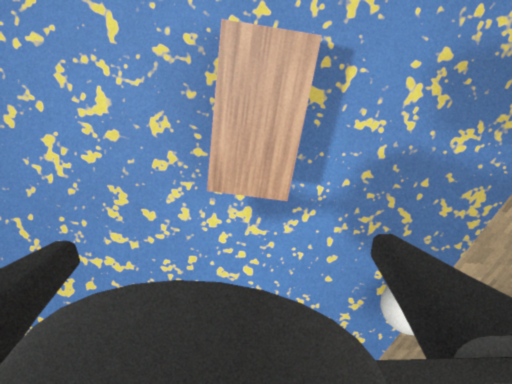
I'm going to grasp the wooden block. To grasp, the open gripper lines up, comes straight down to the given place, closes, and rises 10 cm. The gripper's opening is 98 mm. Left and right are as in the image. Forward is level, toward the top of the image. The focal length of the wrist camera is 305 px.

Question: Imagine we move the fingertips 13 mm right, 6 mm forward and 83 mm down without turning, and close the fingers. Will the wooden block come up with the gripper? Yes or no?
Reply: Yes
